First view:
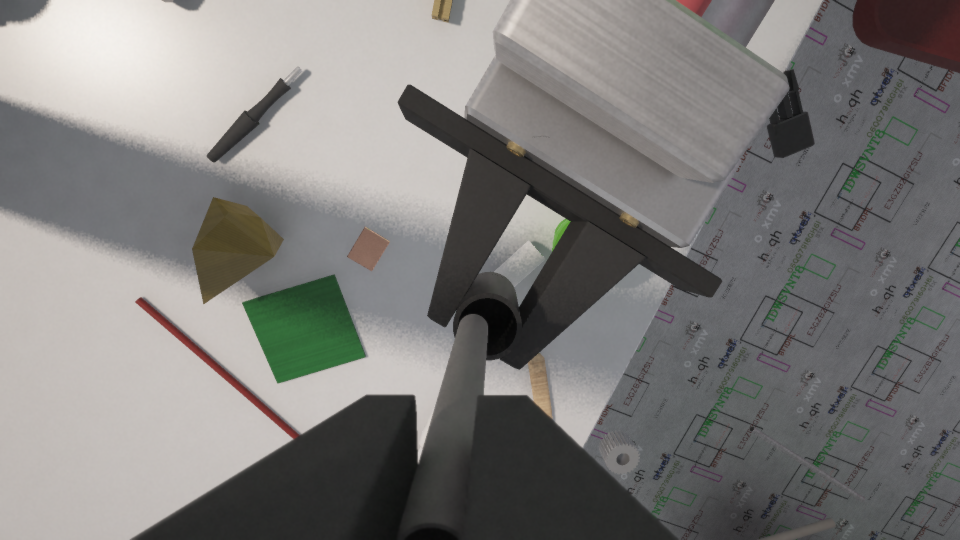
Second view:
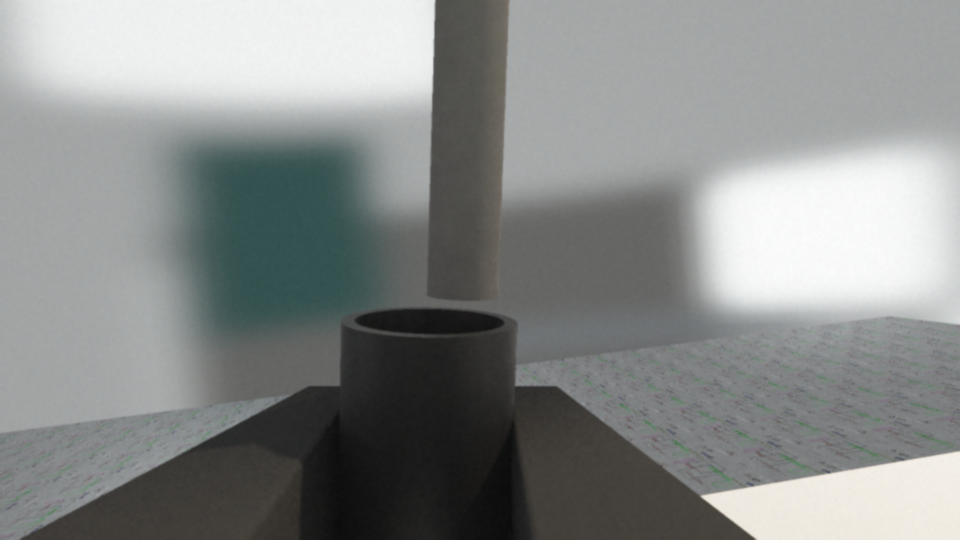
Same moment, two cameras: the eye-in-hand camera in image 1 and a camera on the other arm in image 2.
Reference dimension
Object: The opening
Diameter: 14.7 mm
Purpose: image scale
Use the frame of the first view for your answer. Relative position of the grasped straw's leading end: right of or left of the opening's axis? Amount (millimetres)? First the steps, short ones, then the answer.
Tip at [473, 328], opening at [487, 327]
Gap along the axis ≈ 2.3 mm
Pushed straight in, it lands at [473, 326]
Its miss has a component of 13.7 px left
Scale that way ≈ 4.03 px/mm
Offset = 13.7 / 4.03 = 3.4 mm
Answer: left, 3.4 mm
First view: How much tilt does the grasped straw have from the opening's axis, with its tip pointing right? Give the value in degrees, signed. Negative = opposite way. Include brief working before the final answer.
Tip at [473, 328]
50 mm back along its center line: [458, 413]
If it were straight, that would be at [458, 413]
The difference has a component of 0.5 px left
At about 6.68 px/mm, that's 0.5 / 6.68 = 0.1 mm
Its tail end leans asin(0.1 / 50) = 0° that way
Answer: 0
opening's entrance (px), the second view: [430, 319]
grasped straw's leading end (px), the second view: [462, 296]
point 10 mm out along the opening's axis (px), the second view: [433, 218]
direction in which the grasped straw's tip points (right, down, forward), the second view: [-0.04, 1.00, 0.08]
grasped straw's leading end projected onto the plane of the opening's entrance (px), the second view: [461, 318]
